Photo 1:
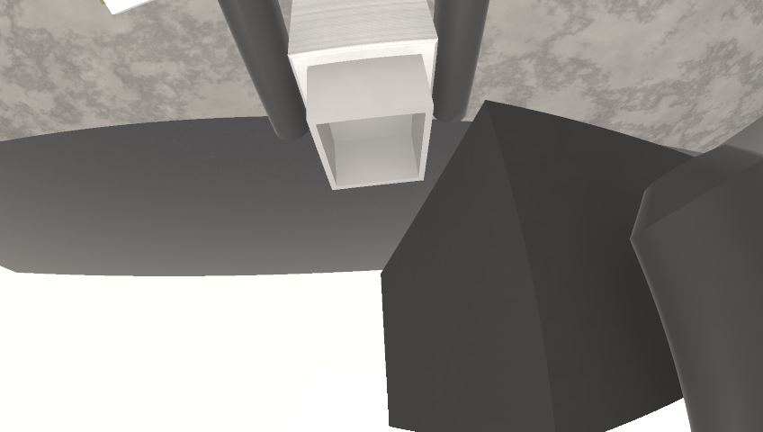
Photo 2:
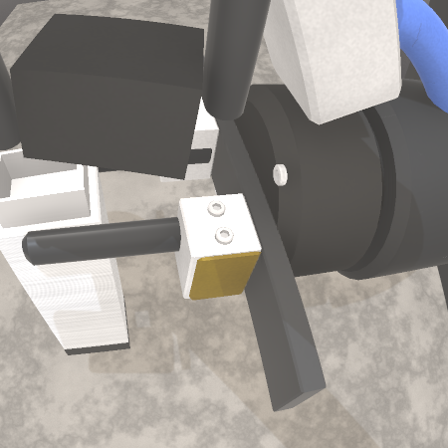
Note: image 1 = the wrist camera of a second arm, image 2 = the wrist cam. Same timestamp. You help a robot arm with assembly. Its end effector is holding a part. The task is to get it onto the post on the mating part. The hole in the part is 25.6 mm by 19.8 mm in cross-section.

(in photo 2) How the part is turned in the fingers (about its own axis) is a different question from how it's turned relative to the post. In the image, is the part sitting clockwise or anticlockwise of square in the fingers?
clockwise

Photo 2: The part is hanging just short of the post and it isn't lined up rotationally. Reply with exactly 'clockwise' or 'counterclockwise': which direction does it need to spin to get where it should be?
counterclockwise

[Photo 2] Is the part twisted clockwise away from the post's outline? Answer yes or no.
Yes

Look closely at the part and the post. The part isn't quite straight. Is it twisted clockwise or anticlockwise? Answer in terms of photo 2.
clockwise

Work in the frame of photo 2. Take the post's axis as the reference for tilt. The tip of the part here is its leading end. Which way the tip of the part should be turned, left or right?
It should be turned to the right.

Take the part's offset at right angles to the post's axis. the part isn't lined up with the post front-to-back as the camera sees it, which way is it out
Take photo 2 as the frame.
forward, toward the camera

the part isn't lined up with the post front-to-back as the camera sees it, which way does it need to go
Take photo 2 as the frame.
back, away from the camera

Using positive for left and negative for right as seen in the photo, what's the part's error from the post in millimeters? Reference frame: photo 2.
-19 mm
